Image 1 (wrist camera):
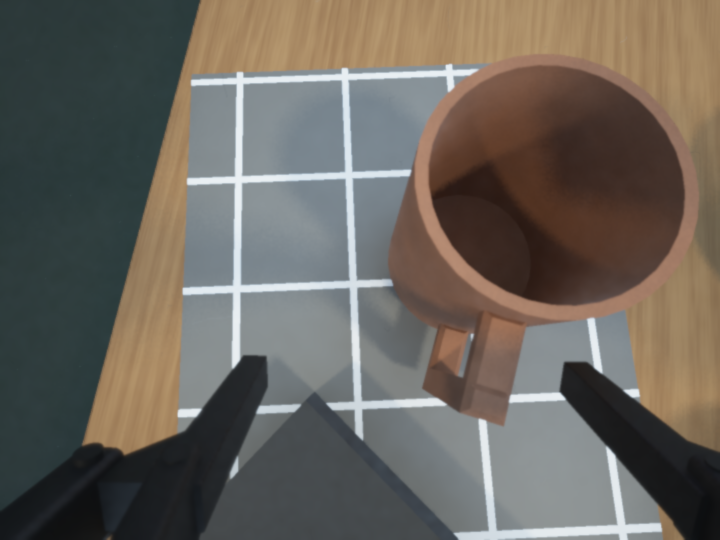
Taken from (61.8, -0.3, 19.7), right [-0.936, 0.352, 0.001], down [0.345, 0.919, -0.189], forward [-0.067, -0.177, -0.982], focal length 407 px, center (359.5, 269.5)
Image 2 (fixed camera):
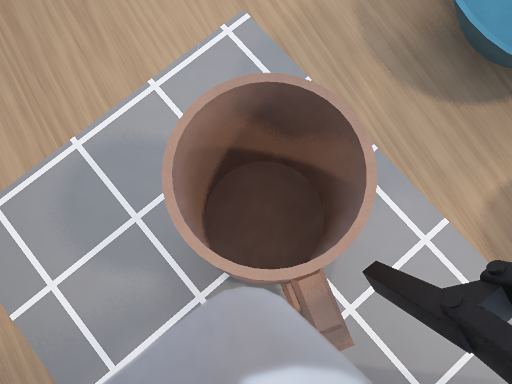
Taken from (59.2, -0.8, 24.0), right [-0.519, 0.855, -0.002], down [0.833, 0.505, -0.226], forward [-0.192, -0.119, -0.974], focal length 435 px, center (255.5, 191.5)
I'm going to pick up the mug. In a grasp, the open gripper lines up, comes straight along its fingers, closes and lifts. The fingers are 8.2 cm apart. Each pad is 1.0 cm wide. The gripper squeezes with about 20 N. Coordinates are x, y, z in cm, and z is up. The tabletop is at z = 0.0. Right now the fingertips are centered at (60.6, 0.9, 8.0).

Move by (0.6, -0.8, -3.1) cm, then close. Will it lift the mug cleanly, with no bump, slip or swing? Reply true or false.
true
